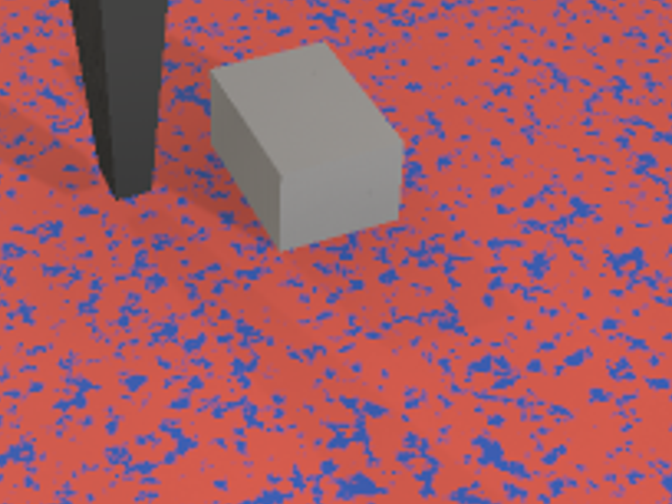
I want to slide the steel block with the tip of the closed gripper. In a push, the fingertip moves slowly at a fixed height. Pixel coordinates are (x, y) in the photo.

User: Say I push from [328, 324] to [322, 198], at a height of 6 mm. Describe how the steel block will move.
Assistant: It slides along with almost no turn.
